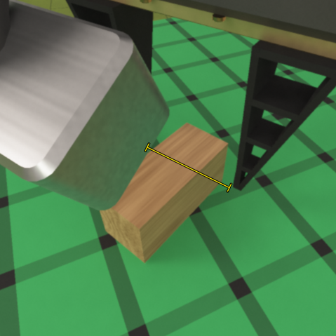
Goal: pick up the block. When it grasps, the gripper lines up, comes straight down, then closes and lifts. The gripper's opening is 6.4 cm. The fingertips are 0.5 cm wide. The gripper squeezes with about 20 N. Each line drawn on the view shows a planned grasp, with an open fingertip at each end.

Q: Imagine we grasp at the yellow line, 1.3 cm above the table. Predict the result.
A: It's held firmly, and lifts cleanly.
